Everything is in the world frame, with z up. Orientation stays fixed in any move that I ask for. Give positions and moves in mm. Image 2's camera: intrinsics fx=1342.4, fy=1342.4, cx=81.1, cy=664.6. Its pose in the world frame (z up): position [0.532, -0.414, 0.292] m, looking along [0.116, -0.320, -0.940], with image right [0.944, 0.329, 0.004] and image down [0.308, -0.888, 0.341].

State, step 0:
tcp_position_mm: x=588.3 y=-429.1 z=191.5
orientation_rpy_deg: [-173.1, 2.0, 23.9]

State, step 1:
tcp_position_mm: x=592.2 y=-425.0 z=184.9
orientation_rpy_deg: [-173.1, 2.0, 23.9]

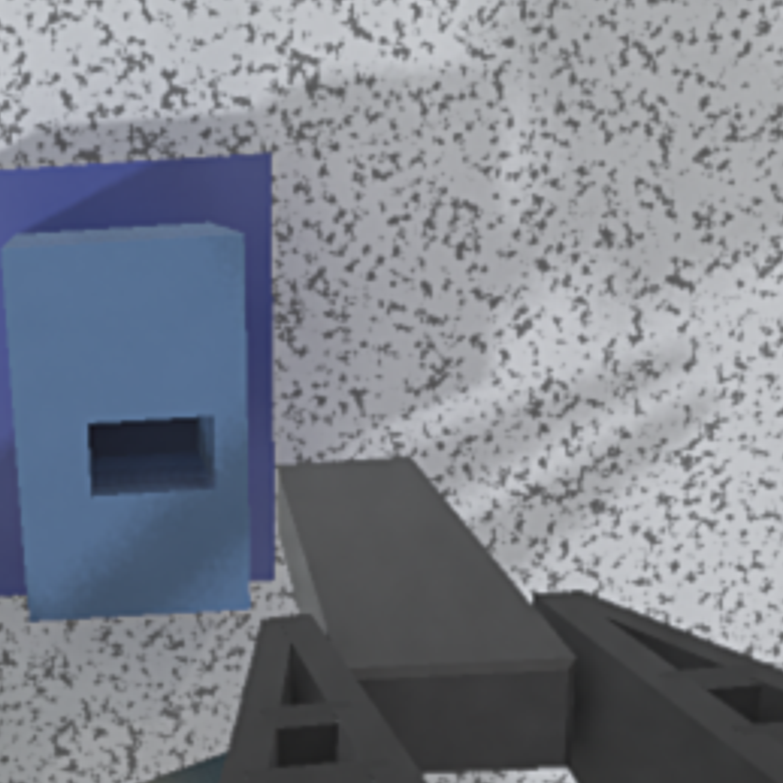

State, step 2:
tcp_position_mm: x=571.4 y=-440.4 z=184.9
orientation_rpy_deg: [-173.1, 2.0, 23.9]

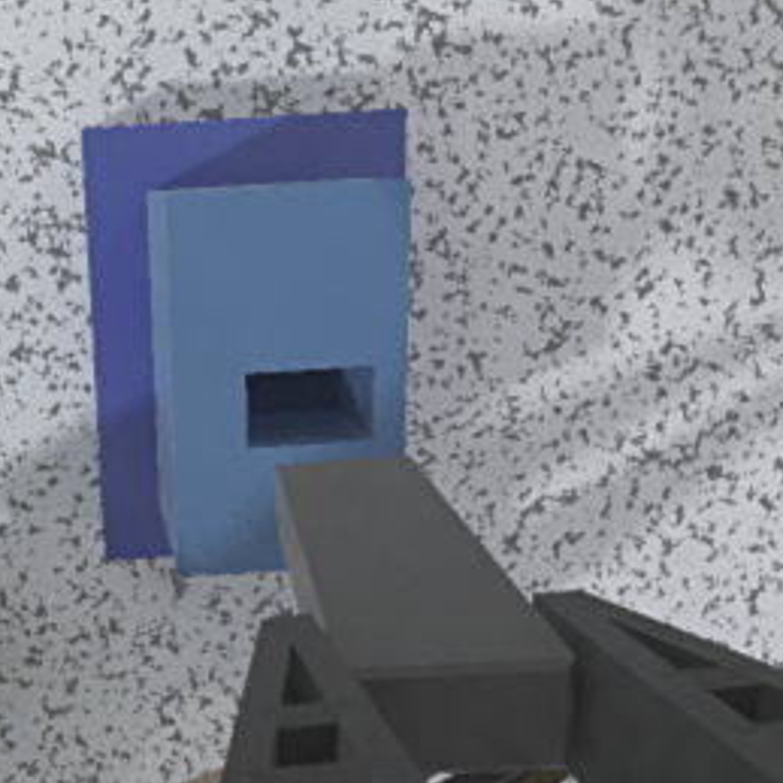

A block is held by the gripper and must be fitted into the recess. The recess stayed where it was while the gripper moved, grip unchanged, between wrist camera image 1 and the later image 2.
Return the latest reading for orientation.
[-173.1, 2.0, 23.9]

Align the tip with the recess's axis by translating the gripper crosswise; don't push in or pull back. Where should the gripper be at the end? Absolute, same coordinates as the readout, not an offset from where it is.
x=571.5 y=-435.1 z=184.9

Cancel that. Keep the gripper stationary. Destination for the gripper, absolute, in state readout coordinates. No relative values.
x=571.4 y=-440.4 z=184.9
